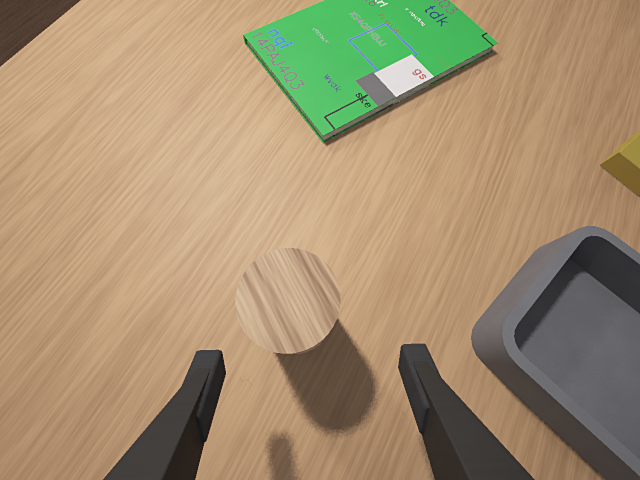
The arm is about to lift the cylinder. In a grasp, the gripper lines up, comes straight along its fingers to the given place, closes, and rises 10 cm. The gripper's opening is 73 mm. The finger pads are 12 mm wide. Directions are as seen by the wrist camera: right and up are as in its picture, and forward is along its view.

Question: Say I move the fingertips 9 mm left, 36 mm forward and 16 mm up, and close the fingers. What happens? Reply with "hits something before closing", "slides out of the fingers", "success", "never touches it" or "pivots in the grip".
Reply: success
